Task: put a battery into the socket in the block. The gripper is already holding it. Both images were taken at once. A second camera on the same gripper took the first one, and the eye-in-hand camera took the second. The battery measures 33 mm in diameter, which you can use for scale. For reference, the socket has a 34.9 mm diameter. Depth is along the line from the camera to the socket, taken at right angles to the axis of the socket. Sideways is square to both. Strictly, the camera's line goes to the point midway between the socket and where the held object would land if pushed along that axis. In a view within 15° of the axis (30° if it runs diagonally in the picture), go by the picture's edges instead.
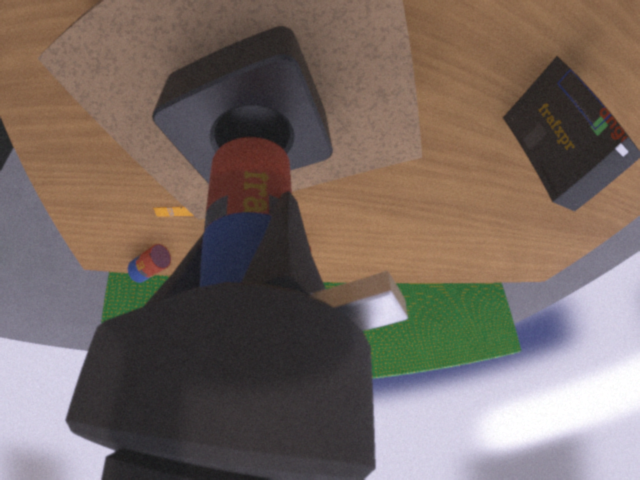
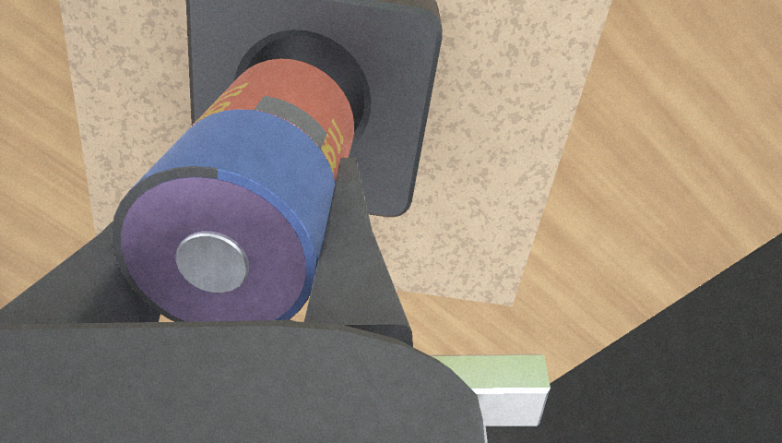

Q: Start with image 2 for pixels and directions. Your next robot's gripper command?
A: It's lined up and straight, so push it straight in.
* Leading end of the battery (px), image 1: [250, 166]
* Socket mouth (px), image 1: [251, 138]
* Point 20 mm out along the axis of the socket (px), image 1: [250, 170]
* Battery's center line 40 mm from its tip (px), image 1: [249, 249]
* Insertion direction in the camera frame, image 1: [-0.11, -0.86, 0.49]
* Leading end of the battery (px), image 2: [289, 123]
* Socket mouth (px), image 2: [302, 101]
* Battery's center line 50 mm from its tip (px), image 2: [233, 225]
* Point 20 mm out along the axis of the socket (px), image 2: [288, 127]
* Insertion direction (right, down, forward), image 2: [0.04, -0.51, 0.86]
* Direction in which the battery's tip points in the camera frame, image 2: [0.04, -0.51, 0.86]
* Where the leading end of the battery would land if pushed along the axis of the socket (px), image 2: [302, 101]
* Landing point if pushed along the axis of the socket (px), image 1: [251, 138]
